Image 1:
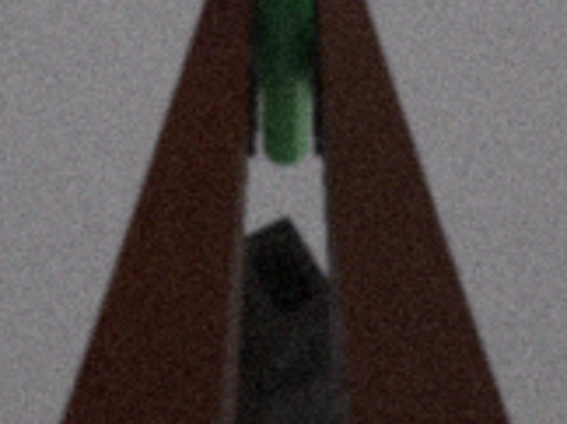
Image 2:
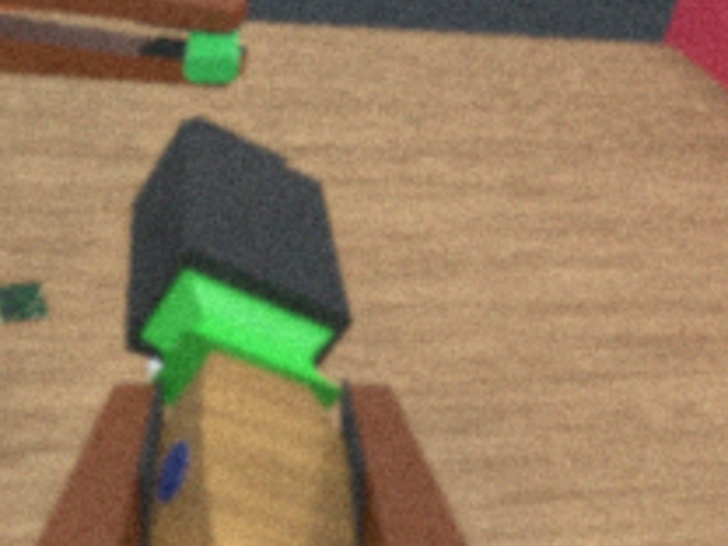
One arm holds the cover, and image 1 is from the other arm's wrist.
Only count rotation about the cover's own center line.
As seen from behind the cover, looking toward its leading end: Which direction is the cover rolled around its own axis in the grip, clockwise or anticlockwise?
clockwise

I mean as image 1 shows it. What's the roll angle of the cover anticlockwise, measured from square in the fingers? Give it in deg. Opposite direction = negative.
30.1

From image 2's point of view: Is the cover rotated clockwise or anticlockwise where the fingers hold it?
clockwise

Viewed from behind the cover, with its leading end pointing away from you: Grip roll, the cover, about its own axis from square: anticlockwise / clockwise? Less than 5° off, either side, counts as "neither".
clockwise
